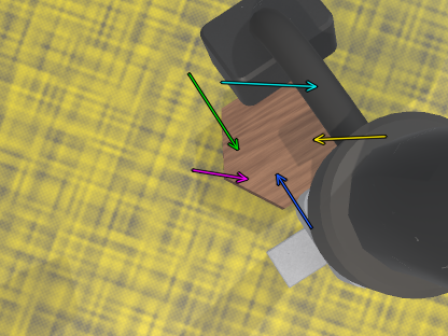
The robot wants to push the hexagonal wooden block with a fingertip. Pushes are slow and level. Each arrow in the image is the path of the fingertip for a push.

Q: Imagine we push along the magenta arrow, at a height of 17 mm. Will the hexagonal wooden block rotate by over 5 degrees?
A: Yes
